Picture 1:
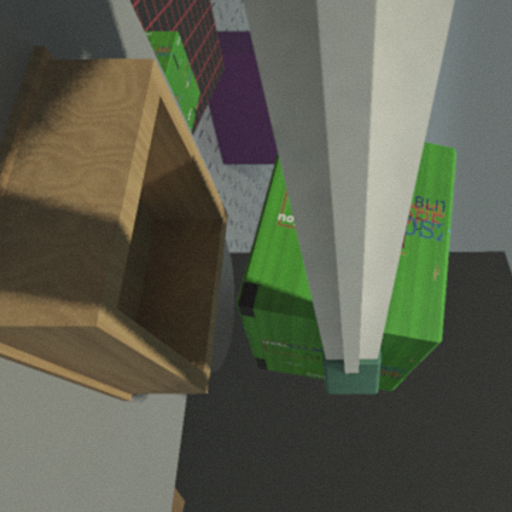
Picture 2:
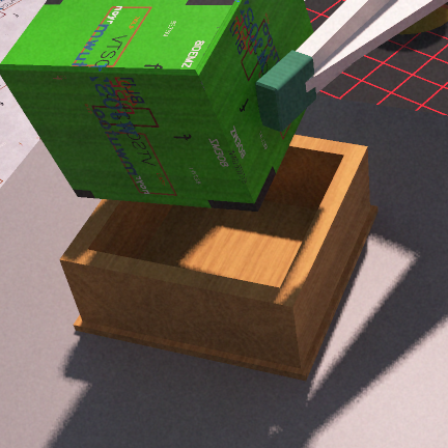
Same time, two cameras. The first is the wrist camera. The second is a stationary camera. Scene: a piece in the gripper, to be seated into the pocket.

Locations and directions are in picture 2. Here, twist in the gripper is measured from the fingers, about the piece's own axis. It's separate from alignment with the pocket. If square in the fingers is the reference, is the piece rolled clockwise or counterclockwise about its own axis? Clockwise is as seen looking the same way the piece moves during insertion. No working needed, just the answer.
Counterclockwise
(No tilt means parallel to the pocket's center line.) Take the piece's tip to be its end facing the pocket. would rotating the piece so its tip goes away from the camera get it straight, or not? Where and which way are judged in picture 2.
no
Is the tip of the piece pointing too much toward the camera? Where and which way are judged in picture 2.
No
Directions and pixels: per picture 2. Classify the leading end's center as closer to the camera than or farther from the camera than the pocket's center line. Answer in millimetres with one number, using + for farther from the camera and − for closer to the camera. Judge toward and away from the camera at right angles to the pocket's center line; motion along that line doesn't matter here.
0
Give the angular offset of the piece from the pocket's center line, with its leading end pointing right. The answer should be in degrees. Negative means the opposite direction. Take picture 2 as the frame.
11
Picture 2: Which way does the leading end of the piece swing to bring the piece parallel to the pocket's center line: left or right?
Left
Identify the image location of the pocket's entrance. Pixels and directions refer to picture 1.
[184, 251]
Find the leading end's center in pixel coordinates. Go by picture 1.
[269, 254]
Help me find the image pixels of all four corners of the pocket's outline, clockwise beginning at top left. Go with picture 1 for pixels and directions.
[160, 95], [222, 219], [204, 372], [116, 308]
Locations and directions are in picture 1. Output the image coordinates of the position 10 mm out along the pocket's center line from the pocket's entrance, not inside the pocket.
[219, 251]
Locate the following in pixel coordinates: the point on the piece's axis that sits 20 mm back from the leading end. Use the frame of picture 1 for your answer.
[338, 267]
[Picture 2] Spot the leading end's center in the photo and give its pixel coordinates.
[204, 134]
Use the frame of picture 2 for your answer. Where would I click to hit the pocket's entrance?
[221, 200]
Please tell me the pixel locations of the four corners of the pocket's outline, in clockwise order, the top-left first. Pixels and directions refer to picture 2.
[171, 126], [344, 155], [279, 287], [87, 249]
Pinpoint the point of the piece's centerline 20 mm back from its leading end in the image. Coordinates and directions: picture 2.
[178, 76]
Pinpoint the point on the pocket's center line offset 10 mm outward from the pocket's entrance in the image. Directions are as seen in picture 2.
[216, 173]
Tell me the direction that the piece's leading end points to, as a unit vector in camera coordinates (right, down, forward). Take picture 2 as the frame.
[0.21, 0.60, 0.77]
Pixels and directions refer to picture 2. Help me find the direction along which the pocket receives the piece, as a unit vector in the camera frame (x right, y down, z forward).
[0.03, 0.67, 0.74]
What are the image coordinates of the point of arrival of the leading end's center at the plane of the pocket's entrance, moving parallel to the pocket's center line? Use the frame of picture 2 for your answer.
[217, 201]
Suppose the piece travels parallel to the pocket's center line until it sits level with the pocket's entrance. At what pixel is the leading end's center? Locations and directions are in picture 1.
[185, 254]
